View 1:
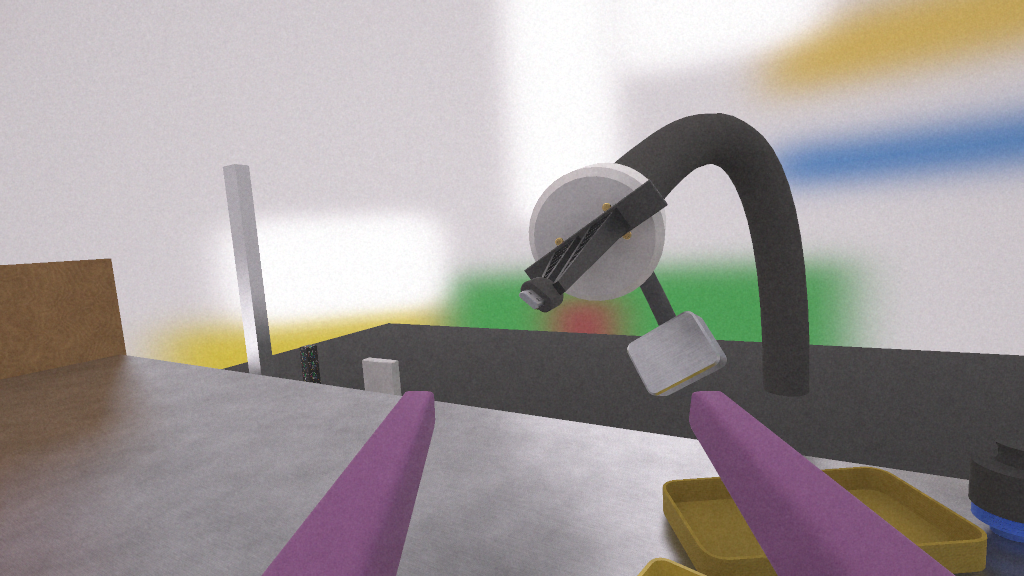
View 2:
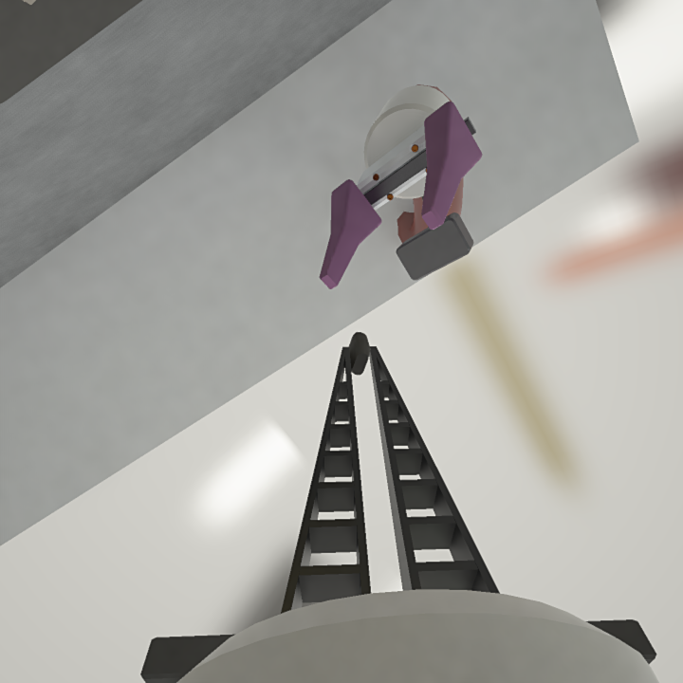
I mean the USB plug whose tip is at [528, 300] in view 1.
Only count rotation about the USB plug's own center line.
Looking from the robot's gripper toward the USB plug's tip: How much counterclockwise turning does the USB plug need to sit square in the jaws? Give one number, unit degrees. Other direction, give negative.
18.6

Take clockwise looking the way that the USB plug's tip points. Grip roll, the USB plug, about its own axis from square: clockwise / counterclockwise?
Clockwise

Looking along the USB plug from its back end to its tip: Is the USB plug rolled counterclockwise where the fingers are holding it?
No

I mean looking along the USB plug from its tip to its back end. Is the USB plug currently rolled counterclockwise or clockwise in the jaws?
Counterclockwise

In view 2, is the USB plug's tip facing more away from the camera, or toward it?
Away
